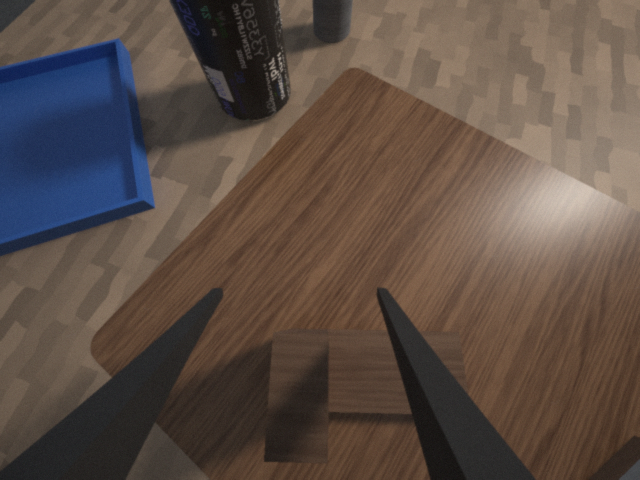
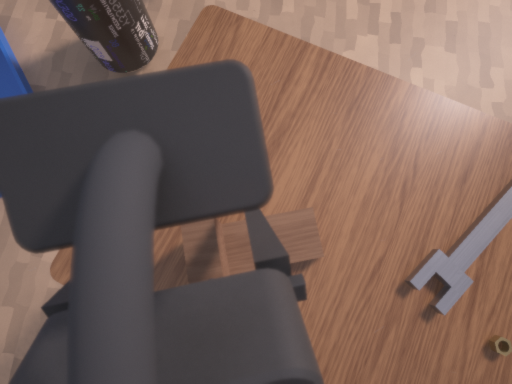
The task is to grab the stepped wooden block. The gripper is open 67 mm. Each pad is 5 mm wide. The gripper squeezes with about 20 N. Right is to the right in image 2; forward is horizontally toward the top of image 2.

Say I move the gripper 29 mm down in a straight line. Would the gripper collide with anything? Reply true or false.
false
